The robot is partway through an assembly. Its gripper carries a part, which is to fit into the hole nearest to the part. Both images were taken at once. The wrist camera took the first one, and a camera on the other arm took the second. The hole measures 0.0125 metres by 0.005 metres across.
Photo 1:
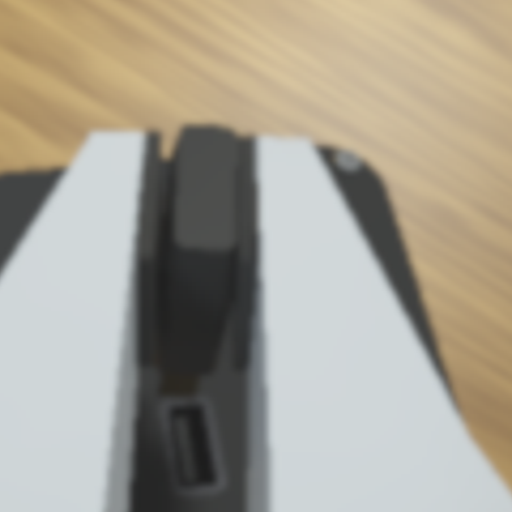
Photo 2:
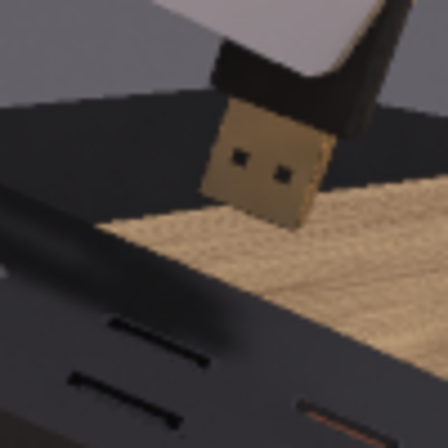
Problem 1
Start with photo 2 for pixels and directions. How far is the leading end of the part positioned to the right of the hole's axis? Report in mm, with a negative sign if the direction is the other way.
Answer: +3.6
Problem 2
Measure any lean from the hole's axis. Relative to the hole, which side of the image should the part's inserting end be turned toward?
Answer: Left
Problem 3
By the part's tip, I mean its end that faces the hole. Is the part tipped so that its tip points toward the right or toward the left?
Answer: Its tip points toward the right.
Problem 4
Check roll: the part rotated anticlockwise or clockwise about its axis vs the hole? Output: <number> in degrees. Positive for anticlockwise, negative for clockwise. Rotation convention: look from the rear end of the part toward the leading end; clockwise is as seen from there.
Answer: -11
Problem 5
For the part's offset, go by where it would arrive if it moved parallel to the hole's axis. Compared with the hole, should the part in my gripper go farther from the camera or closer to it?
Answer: It should go closer to the camera.
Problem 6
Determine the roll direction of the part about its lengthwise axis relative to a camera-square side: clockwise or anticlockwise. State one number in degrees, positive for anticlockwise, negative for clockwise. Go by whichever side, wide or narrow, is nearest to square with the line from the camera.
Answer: -13
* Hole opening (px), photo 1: [192, 445]
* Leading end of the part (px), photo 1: [179, 354]
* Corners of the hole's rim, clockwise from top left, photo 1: [166, 406], [203, 402], [218, 485], [180, 489]
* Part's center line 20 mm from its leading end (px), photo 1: [193, 270]
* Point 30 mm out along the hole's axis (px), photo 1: [206, 323]
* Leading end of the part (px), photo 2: [251, 210]
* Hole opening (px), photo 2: [159, 343]
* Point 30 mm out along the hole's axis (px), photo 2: [262, 103]
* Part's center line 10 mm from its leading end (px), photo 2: [279, 128]
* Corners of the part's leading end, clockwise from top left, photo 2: [196, 194], [209, 189], [305, 227], [294, 233]
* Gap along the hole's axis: 18.0 mm
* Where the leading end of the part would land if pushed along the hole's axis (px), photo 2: [190, 351]
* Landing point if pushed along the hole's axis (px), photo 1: [173, 423]
